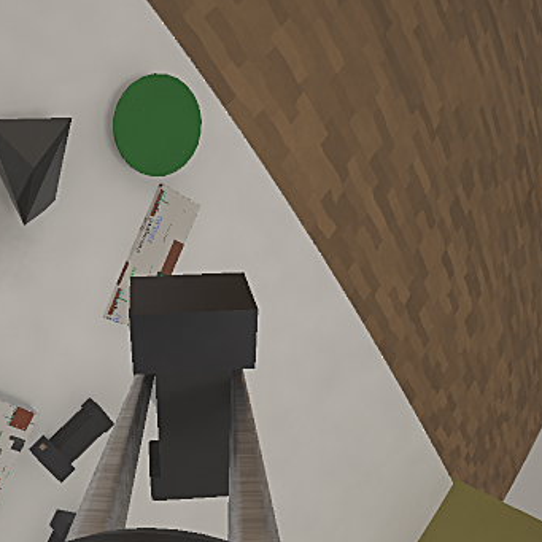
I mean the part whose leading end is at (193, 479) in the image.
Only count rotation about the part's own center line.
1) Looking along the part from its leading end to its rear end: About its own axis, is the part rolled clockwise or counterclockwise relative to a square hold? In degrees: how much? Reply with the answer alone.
8° clockwise
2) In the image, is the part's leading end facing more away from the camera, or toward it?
away
